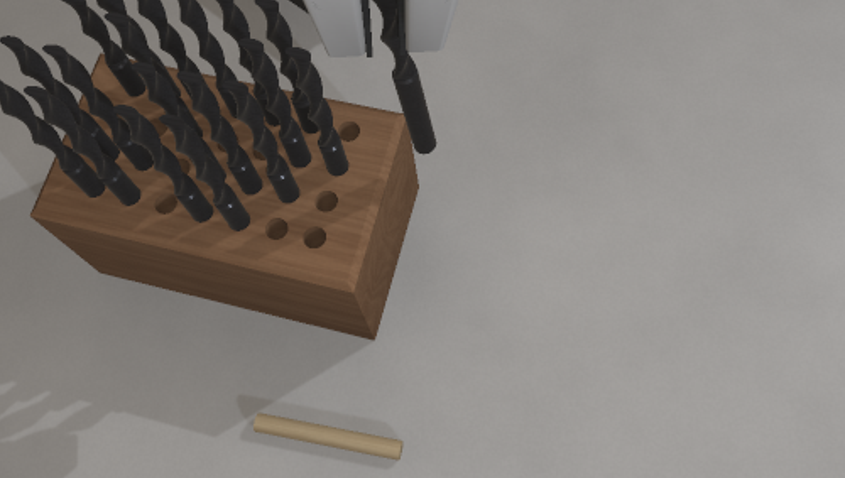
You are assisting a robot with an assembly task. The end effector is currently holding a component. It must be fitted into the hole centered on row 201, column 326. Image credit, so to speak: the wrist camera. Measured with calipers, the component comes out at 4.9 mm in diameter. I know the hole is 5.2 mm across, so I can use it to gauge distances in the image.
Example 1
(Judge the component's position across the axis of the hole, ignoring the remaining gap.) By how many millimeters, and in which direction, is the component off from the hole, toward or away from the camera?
3 mm away from the camera

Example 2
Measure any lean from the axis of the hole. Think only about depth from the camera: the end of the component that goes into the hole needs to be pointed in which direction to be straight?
Away from the camera

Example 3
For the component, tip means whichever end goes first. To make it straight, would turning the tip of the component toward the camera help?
No

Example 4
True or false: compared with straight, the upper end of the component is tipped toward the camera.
False

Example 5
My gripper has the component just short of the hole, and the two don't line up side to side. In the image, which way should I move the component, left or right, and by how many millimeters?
Left, 24 mm

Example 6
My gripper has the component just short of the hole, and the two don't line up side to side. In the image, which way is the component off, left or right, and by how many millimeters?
Right, 24 mm

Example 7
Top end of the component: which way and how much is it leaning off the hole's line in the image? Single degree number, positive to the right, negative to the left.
-4°
